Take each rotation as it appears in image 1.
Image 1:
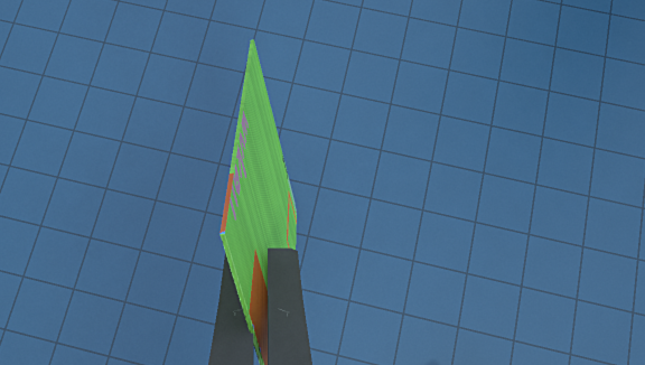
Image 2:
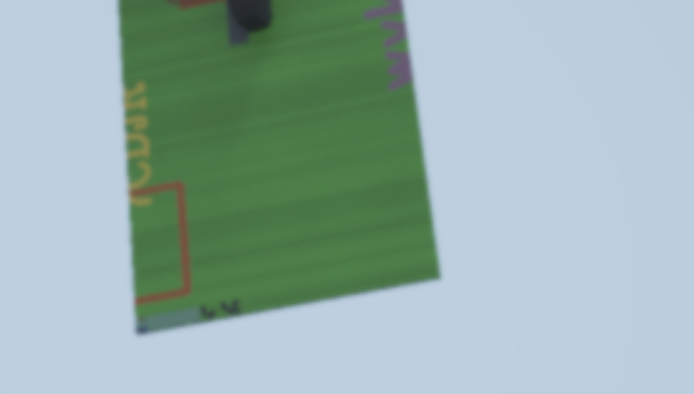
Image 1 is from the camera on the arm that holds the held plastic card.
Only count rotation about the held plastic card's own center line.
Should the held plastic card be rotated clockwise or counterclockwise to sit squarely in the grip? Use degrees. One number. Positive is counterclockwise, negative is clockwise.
-13.4
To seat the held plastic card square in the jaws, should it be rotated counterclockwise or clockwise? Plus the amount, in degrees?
clockwise, 13.4°
